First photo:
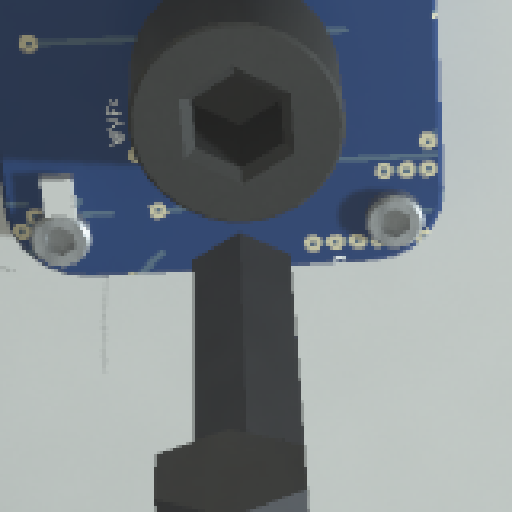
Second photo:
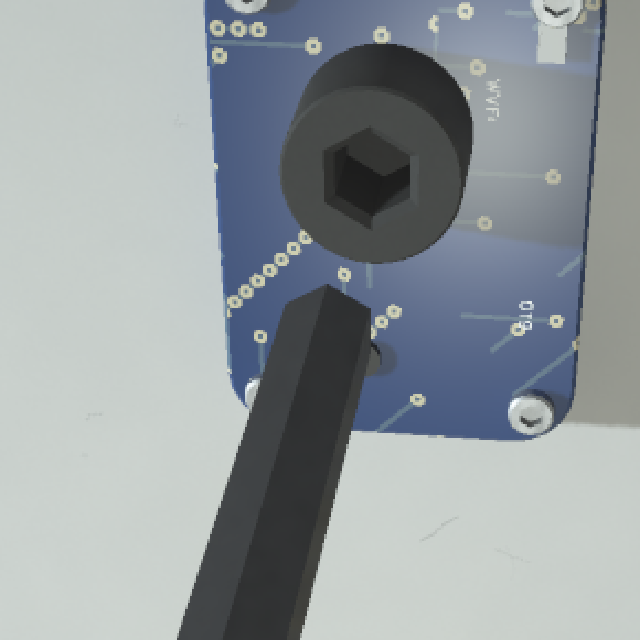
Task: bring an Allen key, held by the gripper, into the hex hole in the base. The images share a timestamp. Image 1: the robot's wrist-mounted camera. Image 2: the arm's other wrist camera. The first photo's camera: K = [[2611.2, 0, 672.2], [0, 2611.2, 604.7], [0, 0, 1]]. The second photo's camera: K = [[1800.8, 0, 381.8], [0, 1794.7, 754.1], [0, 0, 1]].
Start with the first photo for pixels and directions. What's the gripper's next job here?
It's lined up and straight, so guide it straight in.
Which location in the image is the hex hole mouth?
(237, 126)
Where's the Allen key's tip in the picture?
(243, 279)
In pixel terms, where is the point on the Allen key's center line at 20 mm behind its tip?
(248, 388)
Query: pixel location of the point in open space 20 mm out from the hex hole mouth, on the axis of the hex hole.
(241, 213)
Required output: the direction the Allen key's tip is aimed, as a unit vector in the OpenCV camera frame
[-0.15, -0.55, 0.82]
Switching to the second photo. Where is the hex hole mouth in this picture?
(371, 179)
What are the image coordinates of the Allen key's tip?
(329, 325)
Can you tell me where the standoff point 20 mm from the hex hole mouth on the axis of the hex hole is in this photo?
(347, 261)
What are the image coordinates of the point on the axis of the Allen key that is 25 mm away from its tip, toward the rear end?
(290, 463)
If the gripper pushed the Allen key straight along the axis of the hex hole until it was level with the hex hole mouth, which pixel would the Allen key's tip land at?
(371, 179)
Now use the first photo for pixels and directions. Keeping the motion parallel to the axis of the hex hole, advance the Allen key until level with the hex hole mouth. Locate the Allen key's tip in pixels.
(237, 125)
